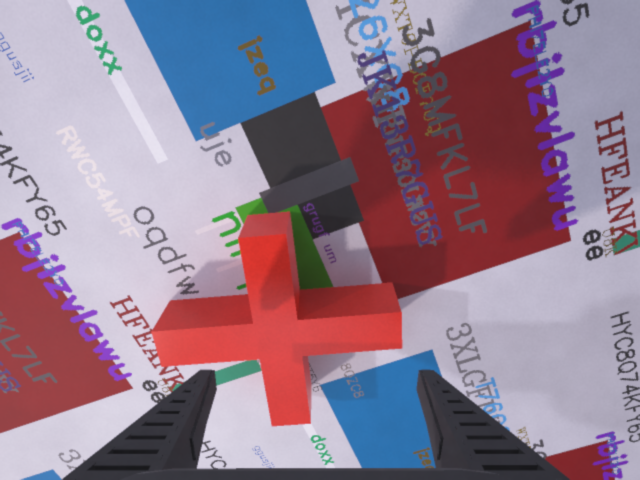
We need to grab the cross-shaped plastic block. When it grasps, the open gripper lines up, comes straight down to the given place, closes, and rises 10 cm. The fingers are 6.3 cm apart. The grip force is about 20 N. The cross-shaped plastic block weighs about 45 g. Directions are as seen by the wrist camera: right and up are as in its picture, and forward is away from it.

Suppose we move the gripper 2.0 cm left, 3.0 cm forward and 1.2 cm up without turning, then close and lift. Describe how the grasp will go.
A finger hits the cross-shaped plastic block on the way in.
